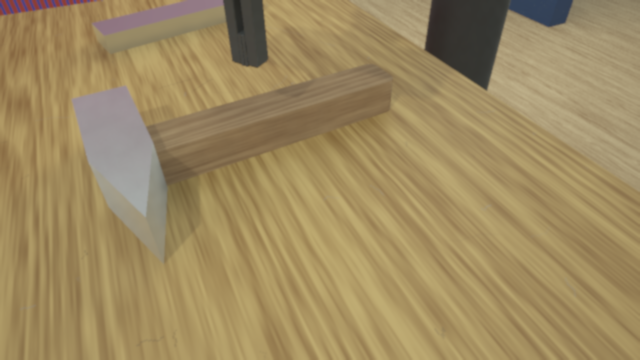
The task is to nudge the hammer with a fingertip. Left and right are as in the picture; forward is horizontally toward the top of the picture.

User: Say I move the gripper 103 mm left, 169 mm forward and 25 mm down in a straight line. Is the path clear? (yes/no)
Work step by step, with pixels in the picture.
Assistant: Path of the gripper's tip: (250, 62) to (155, 0)
Height above the table: 61 mm to 36 mm
Nothing is in the way.
Answer: yes
